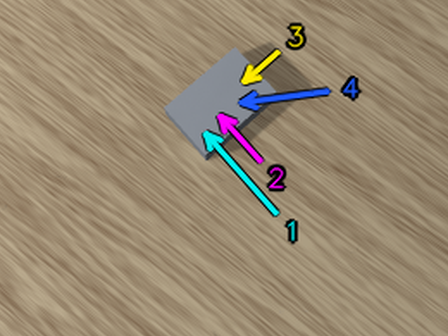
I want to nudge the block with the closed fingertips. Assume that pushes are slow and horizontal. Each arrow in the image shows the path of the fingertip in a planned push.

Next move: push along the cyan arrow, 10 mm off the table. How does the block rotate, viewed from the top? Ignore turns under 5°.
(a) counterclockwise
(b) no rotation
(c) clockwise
c
